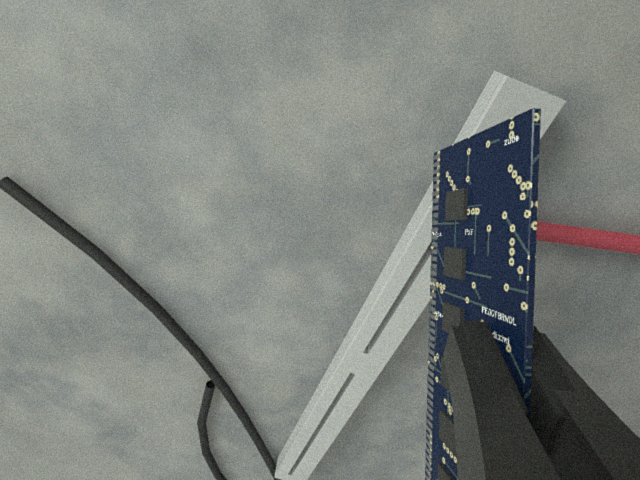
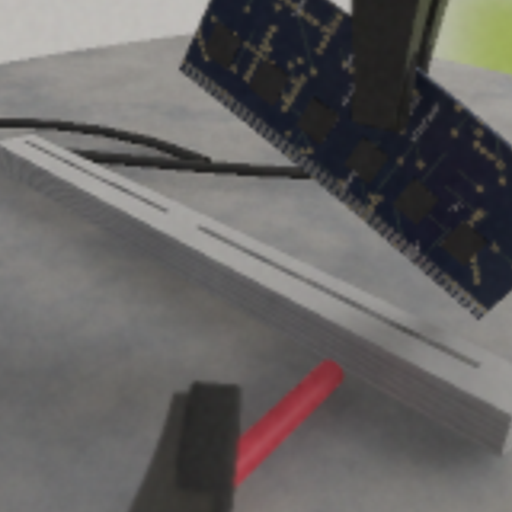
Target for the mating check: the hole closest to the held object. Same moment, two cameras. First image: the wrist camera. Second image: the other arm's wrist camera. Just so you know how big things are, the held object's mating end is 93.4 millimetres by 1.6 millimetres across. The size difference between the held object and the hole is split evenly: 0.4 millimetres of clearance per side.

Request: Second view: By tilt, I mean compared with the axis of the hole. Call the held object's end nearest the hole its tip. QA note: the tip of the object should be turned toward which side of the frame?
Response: Right
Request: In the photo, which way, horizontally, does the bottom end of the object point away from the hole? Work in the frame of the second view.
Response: Left
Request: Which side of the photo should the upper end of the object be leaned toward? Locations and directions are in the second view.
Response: The left.
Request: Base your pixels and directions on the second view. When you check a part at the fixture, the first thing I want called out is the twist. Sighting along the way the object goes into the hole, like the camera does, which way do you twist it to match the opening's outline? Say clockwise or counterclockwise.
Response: clockwise
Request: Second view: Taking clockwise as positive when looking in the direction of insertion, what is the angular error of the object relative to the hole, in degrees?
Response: -17.3°
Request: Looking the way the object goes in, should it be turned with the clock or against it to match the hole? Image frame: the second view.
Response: With it
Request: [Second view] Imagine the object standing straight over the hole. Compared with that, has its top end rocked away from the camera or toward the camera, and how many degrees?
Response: Toward the camera, 23.5 degrees.
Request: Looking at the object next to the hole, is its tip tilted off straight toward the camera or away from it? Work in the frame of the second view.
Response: Its tip is tilted off away from the camera.
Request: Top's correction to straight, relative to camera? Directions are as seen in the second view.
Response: 23.5° away from the camera.
